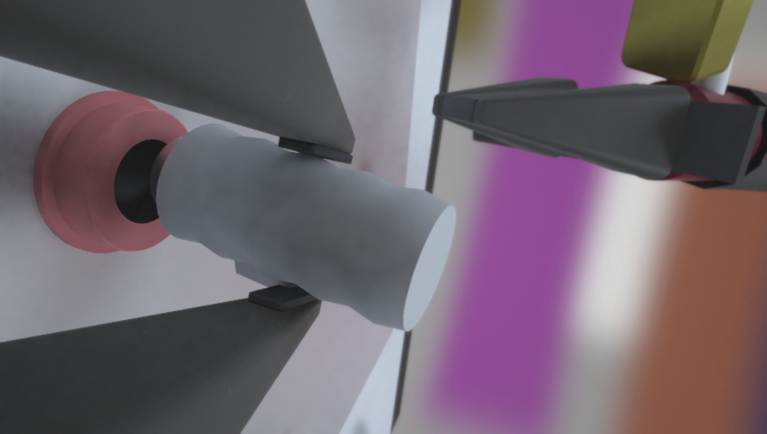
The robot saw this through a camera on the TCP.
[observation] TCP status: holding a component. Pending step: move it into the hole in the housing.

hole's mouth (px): [149, 181]
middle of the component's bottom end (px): [181, 174]
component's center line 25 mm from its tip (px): [284, 212]
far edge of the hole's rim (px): [178, 188]
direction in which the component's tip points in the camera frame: [-0.89, -0.32, 0.32]
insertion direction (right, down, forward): [-0.93, -0.22, 0.28]
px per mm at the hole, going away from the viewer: 3.9
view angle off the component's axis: 48.4°
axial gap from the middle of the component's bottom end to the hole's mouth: 3.2 mm
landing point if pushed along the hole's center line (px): [168, 170]
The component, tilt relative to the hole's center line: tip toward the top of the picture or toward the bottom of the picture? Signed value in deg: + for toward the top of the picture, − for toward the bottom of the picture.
+6.0
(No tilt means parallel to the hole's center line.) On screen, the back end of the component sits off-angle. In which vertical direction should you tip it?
Up
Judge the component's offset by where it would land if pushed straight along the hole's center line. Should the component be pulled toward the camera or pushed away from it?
pulled
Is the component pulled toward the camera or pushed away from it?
pushed
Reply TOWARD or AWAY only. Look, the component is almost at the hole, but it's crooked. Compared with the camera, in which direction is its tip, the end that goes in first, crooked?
AWAY
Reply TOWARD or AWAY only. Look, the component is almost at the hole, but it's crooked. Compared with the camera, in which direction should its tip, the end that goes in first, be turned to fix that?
TOWARD
